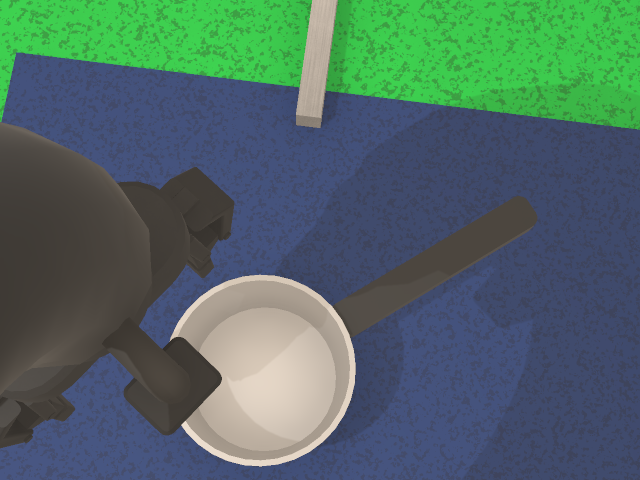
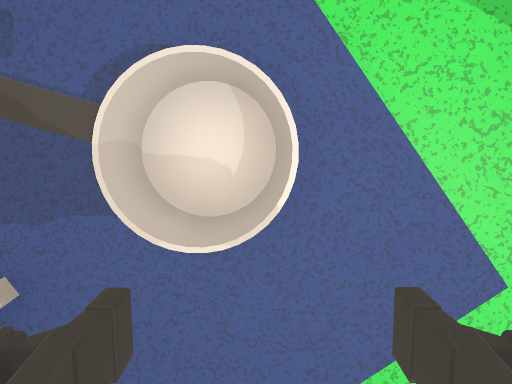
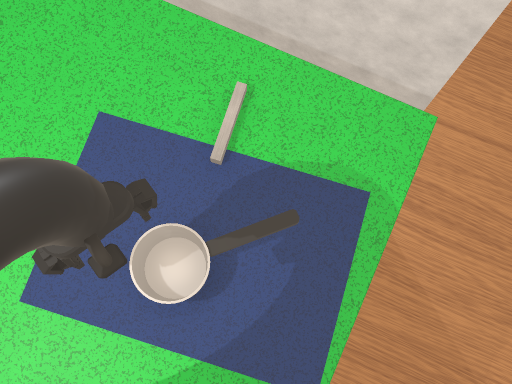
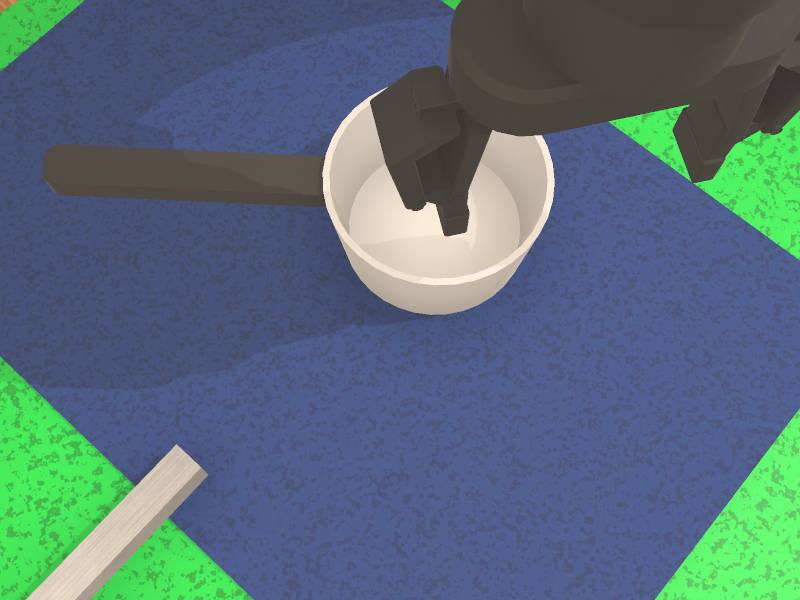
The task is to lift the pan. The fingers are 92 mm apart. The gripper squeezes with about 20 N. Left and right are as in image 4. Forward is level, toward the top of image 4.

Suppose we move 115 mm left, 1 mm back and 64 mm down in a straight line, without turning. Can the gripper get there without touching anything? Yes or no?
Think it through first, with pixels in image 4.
Path of the gripper's tip: (571, 179) to (297, 245)
Height above the table: 153 mm to 89 mm
Nothing is in the way.
Answer: Yes
